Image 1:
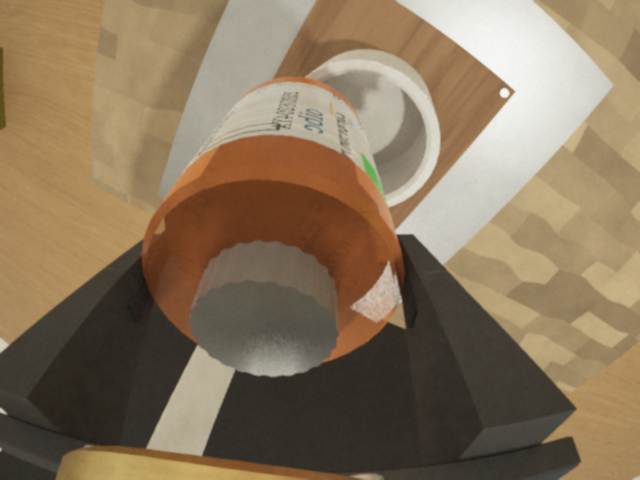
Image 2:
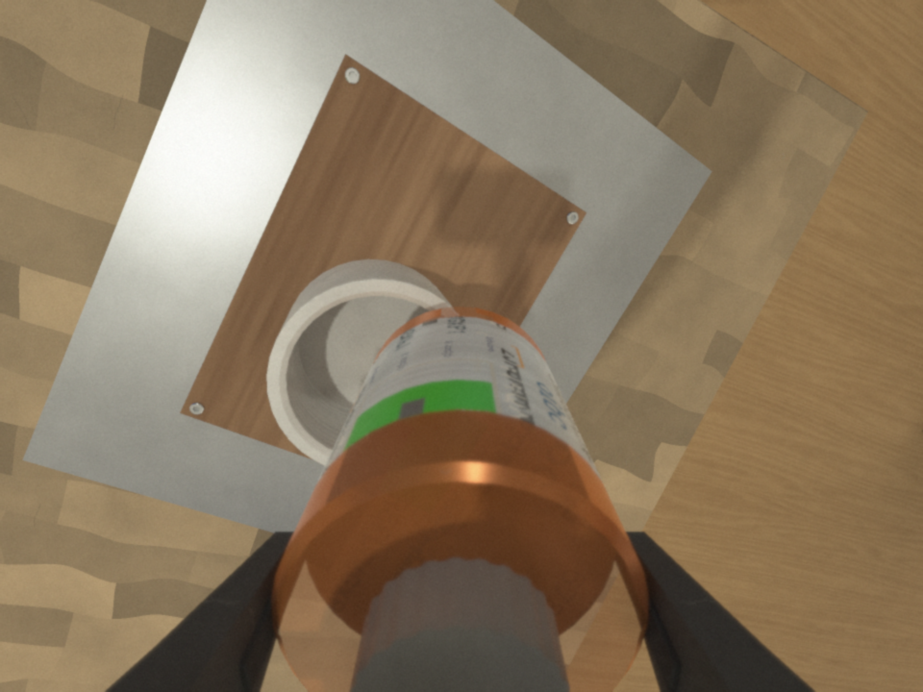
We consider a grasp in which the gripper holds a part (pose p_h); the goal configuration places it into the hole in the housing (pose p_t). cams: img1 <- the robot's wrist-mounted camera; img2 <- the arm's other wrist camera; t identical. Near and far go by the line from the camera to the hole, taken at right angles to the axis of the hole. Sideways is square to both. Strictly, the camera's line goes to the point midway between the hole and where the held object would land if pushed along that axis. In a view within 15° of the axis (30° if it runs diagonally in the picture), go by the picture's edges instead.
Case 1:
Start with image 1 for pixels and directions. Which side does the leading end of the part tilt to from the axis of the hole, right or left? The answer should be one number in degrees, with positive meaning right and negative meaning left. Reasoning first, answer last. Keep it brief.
Leading end at (293,144)
50 mm back along its center line: (283,199)
If it were straight, that would be at (253,199)
The difference has a component of 27.4 px right
At about 2.99 px/mm, that's 27.4 / 2.99 = 9.2 mm
Its rear end leans asin(9.2 / 50) = 11° that way, so its leading end points left
=> -11
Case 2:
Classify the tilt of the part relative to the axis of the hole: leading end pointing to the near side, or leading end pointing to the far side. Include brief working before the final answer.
If it were straight, the part would be seen about 27° from end-on
It's seen about 21° from end-on
Its rear end leans 27 - 21 = 6° to the near side, so its leading end points to the far side
=> far side
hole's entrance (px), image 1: (357,141)
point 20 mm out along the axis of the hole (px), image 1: (352,157)
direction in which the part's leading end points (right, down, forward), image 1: [0.00, -0.59, 0.81]
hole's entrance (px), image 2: (379,384)
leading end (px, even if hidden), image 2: (460,392)
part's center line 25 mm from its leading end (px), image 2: (460,427)
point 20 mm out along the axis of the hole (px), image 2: (382,407)
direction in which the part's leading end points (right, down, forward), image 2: [0.00, -0.32, 0.95]
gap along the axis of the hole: 12.3 mm
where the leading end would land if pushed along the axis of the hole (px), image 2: (453,379)
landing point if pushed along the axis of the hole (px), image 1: (300,135)
